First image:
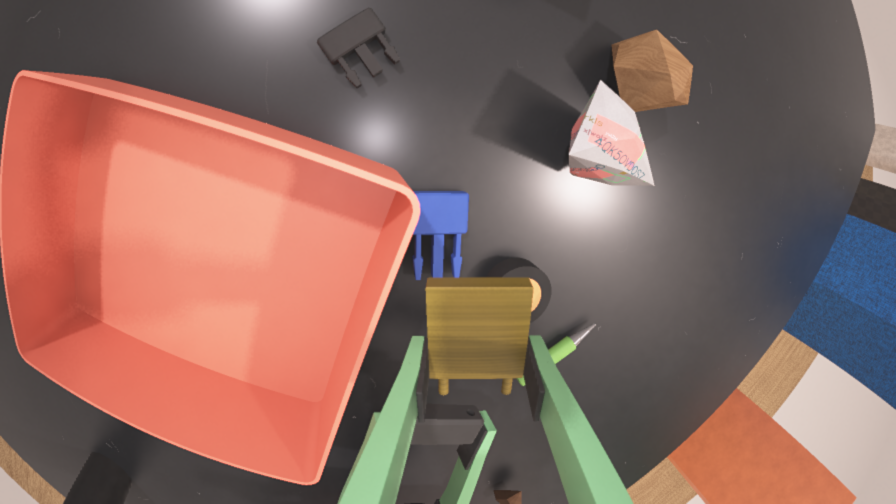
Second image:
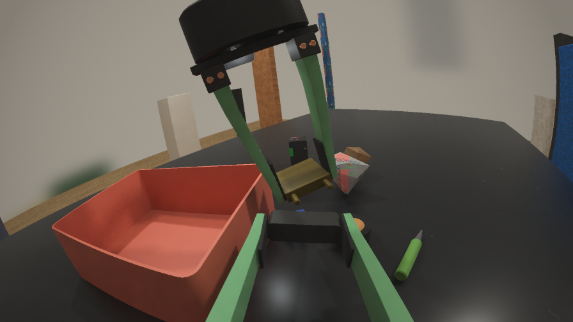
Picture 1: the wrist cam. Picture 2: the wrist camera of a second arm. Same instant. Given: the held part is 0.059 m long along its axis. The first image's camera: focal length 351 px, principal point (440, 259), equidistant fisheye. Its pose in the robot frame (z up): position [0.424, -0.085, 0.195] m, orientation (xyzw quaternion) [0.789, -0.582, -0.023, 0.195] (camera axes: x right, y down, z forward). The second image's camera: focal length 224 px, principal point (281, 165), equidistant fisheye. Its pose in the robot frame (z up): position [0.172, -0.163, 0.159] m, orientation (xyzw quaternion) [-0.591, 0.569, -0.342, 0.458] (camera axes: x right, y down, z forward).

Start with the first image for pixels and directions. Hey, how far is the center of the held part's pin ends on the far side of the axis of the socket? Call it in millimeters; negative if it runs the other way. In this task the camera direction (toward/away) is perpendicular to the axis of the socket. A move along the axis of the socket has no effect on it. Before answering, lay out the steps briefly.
The first image: leading end at (474, 392), socket at (445, 412)
The second image: leading end at (314, 195), socket at (307, 218)
Let g be the gap along the axis, d the offset away from the first image's camera, and s the offset to the right in the first image
s ≈ 8.7 mm
In the first image it looks 14.3 mm out along the axis: 0.78 g + 0.63 d - 0.02 s = 14.3
In the second image it looks 18.4 mm out along the axis: 0.58 g - 0.67 d + 0.47 s = 18.4
Solving: g = 21.1 mm, d = -3.1 mm
=> -3.1

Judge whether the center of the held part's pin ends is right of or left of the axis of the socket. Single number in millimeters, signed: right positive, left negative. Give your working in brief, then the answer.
Leading end at (474, 392), socket at (445, 412)
Gap along the axis ≈ 21.1 mm
Pushed straight in, it lands at (459, 422)
Its miss has a component of 17.0 px right
Scale that way ≈ 1.94 px/mm
Offset = 17.0 / 1.94 = 8.8 mm
=> 8.8

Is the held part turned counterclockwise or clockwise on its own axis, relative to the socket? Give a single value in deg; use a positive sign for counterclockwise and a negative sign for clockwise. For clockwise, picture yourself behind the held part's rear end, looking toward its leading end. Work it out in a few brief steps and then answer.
Across its leading end, its midline runs from (438, 392) to (510, 392)
Matched to the socket, that would run from (440, 400) to (507, 384)
So it's rolled about 19° clockwise
=> -19

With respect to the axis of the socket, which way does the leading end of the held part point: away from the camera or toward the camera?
away
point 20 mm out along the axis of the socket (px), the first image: (459, 383)
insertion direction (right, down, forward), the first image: [-0.32, 0.91, 0.28]
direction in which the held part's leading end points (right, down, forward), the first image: [0.02, 0.93, 0.37]
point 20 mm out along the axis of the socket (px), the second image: (307, 204)
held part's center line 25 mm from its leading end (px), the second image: (304, 182)
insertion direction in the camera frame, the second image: [-0.12, 0.37, -0.92]
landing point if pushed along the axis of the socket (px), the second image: (315, 209)
